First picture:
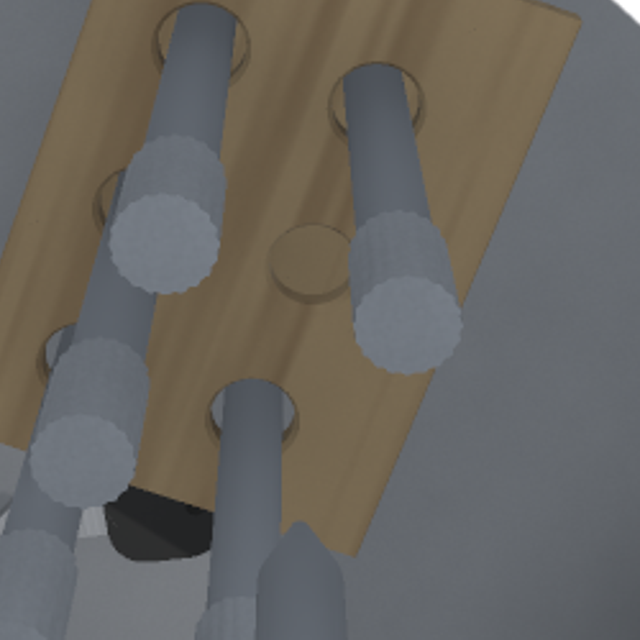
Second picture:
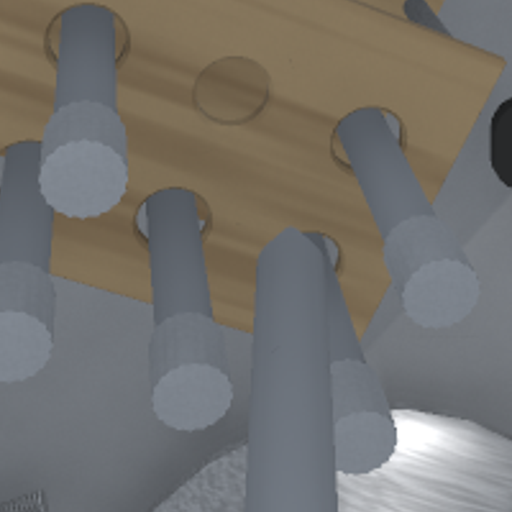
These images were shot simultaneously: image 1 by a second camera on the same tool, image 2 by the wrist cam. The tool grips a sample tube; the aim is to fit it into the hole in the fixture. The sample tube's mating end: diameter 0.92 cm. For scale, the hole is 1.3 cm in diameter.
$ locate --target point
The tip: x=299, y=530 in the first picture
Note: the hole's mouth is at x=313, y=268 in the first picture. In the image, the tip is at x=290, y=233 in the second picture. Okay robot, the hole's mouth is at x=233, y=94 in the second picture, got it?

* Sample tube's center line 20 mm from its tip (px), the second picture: x=290, y=317

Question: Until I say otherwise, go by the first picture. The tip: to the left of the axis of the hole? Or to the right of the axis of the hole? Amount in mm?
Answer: Left, 2 mm
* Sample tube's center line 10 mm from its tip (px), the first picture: x=300, y=597

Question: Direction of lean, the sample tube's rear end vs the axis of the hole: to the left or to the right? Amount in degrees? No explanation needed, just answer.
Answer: Right, 0.5°

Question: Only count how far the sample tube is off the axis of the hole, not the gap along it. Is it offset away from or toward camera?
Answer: Away

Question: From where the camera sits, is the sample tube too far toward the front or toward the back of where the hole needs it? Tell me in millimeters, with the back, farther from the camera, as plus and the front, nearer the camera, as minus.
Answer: +4 mm
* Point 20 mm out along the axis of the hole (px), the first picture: x=315, y=362

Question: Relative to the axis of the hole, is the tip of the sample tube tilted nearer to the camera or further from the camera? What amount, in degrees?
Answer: Further, 8.9°
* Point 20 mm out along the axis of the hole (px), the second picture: x=246, y=147
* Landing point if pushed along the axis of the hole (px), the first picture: x=298, y=291
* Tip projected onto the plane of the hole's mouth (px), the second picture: x=253, y=105

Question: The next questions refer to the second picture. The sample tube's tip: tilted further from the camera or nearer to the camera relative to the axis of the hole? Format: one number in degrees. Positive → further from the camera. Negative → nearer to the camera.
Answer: 3.1
